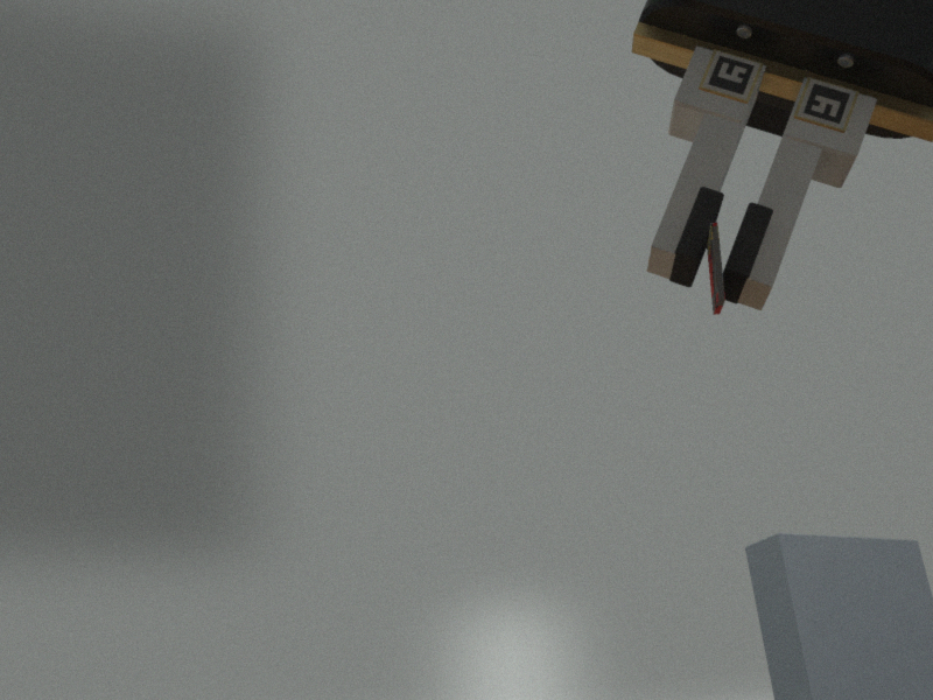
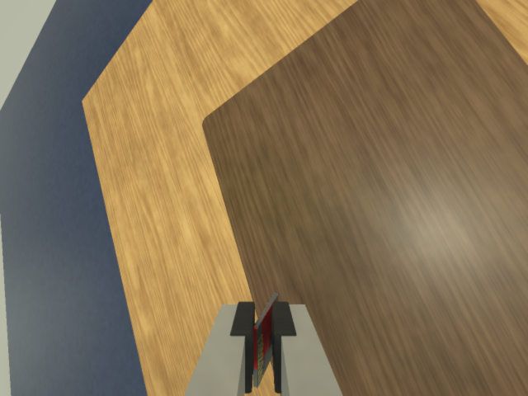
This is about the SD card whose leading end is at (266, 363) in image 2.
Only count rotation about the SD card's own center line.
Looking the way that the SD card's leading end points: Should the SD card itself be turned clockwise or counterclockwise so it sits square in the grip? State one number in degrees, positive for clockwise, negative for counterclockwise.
-25
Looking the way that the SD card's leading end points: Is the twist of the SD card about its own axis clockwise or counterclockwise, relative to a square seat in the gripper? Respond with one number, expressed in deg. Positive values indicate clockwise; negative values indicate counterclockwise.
25
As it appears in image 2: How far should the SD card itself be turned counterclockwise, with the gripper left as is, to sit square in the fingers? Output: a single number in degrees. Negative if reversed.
25
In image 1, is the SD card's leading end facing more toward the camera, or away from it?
toward
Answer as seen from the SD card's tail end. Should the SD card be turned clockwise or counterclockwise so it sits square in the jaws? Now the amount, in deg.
25° counterclockwise
